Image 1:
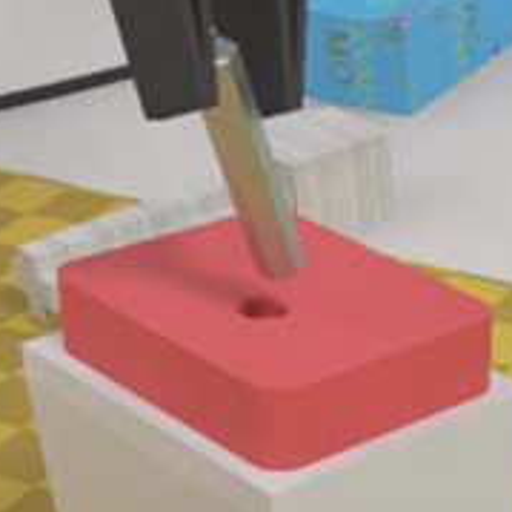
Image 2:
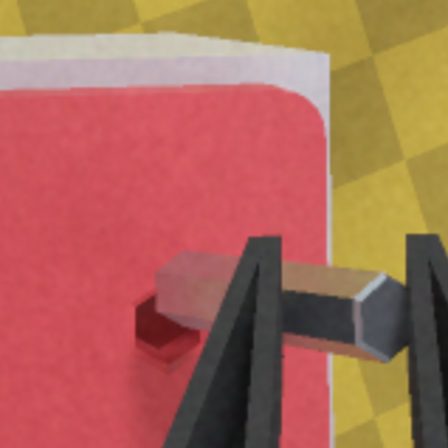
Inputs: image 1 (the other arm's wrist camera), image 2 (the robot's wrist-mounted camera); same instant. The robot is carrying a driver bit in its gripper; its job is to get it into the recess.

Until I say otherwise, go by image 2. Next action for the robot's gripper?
Tilt the driver bit's back end 21.0 degrees left and 4.4 degrees down in the image, pivoting on its tip. Move the driver bit 4.8 mm down in the image. Then guide it straight in.
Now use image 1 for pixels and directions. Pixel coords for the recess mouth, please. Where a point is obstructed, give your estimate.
[262, 306]
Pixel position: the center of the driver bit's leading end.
[282, 267]
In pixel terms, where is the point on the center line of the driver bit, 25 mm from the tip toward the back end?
[229, 110]
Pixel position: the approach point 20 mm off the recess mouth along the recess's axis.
[258, 165]
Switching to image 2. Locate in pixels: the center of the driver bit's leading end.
[181, 287]
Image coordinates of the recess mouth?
[168, 326]
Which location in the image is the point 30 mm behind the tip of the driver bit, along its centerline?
[362, 314]
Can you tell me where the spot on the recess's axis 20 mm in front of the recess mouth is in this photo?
[197, 372]
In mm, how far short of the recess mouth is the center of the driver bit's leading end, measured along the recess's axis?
7.4 mm
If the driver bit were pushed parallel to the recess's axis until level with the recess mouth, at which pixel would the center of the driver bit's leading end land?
[171, 274]
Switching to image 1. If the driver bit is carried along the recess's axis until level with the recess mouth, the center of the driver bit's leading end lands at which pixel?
[283, 319]
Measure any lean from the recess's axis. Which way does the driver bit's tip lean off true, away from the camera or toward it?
Away
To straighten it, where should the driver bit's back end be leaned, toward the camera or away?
It should be leaned away from the camera.
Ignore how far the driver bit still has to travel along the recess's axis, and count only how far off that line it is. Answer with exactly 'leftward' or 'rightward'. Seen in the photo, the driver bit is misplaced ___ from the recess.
rightward
